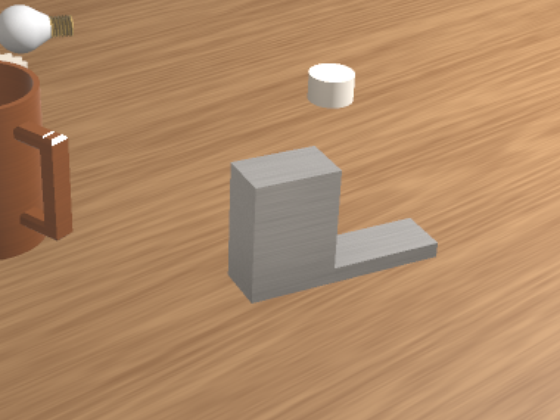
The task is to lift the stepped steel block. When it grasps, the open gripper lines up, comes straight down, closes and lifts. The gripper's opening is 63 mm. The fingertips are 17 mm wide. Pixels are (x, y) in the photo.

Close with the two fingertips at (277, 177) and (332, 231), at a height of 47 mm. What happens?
It's held firmly, and lifts cleanly.
